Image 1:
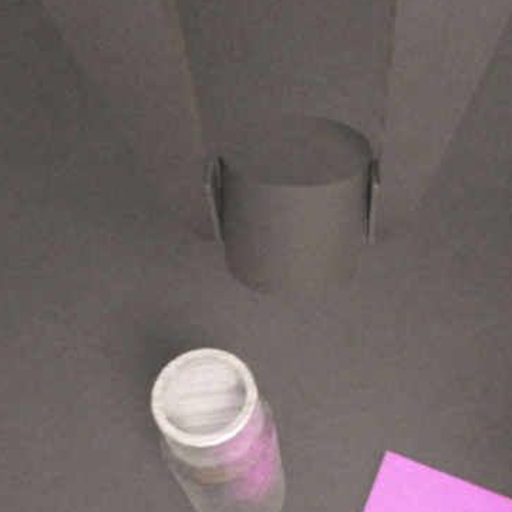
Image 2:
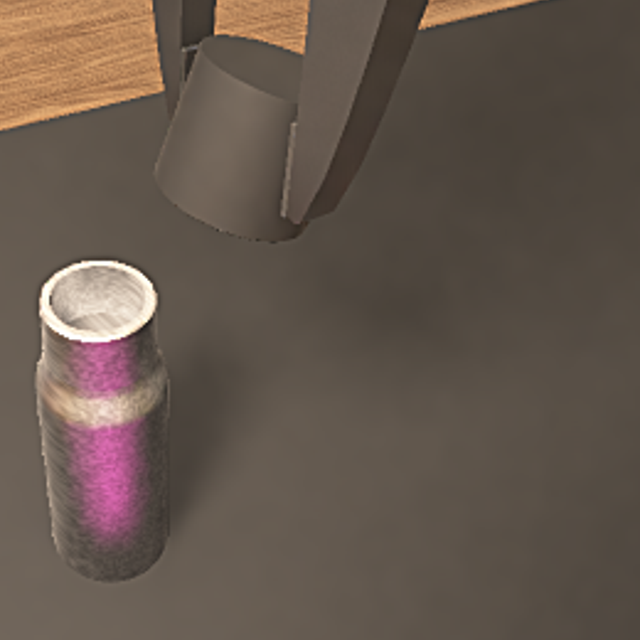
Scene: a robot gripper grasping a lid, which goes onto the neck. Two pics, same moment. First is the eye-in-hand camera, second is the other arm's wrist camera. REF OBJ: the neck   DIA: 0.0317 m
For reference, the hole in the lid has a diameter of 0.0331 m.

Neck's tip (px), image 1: (203, 394)
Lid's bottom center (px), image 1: (293, 256)
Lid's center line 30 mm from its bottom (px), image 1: (295, 152)
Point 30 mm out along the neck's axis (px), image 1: (186, 349)
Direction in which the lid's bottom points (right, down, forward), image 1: [-0.05, 0.76, 0.65]
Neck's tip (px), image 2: (97, 297)
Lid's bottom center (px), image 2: (229, 196)
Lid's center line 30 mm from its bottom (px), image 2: (279, 76)
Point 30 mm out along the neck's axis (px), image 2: (92, 207)
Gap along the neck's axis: 43 mm
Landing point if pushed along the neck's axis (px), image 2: (222, 334)
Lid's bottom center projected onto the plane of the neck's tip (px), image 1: (298, 333)

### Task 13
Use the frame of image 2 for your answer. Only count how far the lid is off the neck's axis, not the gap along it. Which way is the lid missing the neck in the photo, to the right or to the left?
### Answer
It's missing it to the right.

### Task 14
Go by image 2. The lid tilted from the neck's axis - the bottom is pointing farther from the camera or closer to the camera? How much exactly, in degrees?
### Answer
Closer, 8°

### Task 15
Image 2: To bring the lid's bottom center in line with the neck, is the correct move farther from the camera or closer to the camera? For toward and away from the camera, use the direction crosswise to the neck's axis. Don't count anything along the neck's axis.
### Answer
Farther

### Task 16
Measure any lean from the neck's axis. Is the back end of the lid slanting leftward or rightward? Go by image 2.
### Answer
It slants rightward.

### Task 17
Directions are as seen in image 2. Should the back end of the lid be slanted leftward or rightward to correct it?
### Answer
It should be slanted leftward.
